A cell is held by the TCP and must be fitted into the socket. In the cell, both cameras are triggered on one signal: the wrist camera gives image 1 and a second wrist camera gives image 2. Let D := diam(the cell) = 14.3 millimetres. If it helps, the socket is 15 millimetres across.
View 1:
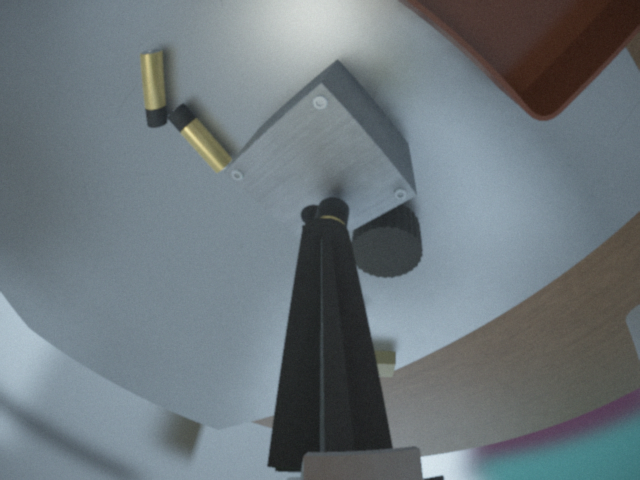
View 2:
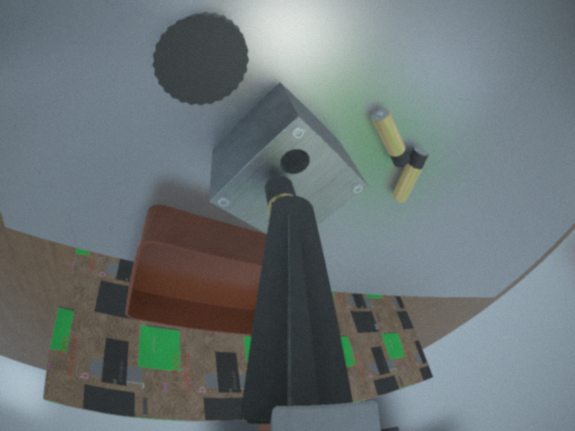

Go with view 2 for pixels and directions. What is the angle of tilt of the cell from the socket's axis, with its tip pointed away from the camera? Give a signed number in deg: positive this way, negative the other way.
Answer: 0

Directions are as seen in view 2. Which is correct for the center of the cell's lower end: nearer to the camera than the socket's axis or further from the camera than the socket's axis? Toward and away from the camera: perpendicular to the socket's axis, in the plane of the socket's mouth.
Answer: Further

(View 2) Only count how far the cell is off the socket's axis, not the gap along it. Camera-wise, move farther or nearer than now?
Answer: Nearer
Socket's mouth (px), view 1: (315,217)
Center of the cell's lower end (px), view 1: (333,209)
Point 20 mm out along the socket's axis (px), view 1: (307,245)
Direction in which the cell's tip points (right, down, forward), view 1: [0.16, -0.68, 0.71]
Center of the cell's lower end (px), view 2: (278,187)
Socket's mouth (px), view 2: (295,161)
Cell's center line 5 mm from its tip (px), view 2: (280,193)
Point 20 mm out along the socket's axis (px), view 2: (304,187)
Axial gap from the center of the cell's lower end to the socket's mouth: 5.6 mm
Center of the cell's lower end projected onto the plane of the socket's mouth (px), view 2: (276,180)
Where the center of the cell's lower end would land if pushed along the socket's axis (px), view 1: (335,202)

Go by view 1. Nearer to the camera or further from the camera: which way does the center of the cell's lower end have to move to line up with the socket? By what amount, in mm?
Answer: Further, 11.7 mm

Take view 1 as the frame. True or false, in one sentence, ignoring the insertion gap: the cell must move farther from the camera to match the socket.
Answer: True, it must move farther from the camera.
